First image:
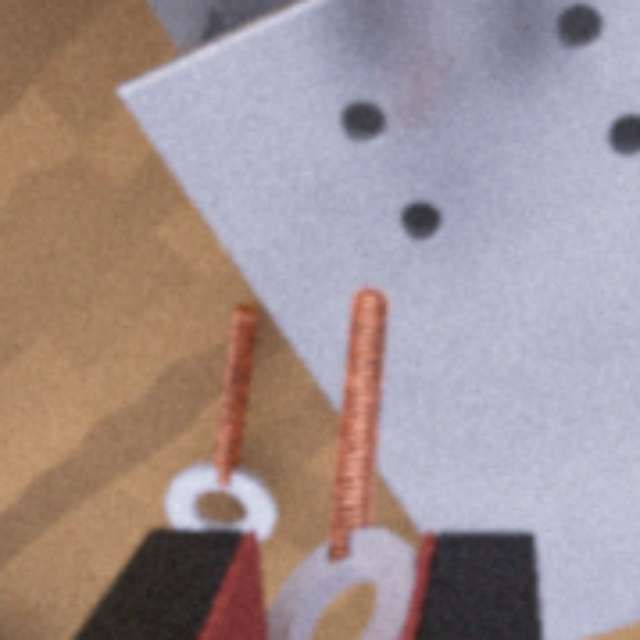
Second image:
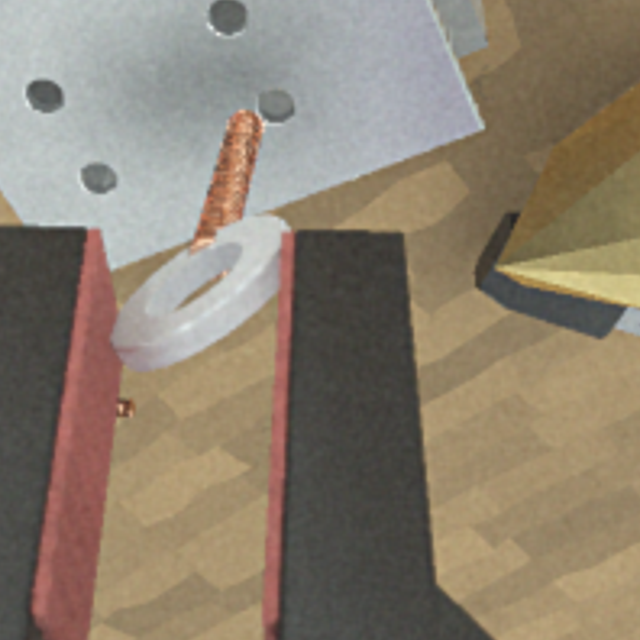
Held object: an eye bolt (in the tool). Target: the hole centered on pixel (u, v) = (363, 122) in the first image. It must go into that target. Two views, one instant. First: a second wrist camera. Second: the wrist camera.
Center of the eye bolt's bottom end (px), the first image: x=370, y=299
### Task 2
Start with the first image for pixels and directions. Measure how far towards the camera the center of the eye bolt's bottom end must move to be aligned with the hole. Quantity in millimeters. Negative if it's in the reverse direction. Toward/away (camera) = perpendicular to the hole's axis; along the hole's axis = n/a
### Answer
8
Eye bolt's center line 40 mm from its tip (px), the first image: x=343, y=617
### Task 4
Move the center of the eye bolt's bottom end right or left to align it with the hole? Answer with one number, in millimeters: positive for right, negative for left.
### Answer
-5
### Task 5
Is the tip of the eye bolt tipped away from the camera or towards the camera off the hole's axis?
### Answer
Towards
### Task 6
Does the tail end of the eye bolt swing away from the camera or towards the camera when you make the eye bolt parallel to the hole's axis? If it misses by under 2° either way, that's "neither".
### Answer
Towards
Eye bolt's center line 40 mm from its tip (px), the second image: x=202, y=288
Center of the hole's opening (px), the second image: x=275, y=107
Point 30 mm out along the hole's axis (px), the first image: x=327, y=273
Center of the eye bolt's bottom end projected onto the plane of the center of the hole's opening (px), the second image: x=255, y=39
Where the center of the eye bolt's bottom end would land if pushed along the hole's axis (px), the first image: x=390, y=199
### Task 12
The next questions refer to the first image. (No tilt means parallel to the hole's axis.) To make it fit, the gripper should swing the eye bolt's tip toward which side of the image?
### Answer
Right
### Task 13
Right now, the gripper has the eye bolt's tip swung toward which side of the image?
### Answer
Left
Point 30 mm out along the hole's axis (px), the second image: x=263, y=248
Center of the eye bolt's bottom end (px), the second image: x=246, y=125
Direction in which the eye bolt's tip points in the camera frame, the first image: [-0.01, -0.82, 0.57]
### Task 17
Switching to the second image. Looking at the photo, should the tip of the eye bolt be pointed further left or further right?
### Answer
It should be pointed further left.
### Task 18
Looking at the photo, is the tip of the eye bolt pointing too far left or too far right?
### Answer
It's pointing too far right.
